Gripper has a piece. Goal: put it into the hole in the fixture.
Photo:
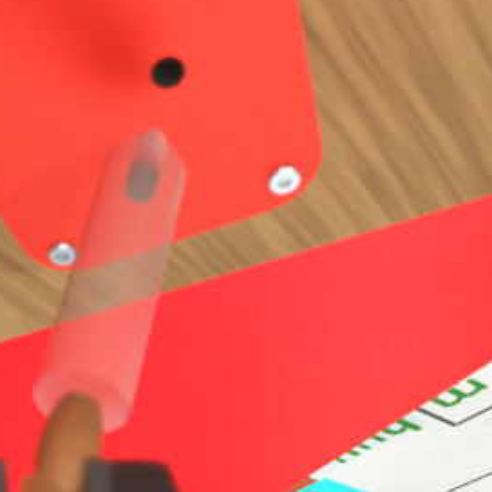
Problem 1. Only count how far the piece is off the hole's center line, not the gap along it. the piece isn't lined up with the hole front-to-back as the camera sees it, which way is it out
back, away from the camera
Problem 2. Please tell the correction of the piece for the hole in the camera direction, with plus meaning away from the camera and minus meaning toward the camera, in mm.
-3.1 mm
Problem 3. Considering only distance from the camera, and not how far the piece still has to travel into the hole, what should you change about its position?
Move it closer to the camera
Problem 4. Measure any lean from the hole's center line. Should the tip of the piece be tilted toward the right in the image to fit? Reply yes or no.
no
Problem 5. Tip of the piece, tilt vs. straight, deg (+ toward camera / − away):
-6°
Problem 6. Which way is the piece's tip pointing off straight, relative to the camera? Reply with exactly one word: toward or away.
away
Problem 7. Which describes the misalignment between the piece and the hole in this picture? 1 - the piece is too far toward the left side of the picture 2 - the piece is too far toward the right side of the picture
1
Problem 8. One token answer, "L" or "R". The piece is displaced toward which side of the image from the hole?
L
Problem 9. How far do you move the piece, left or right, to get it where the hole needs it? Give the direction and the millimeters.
2.1 mm right
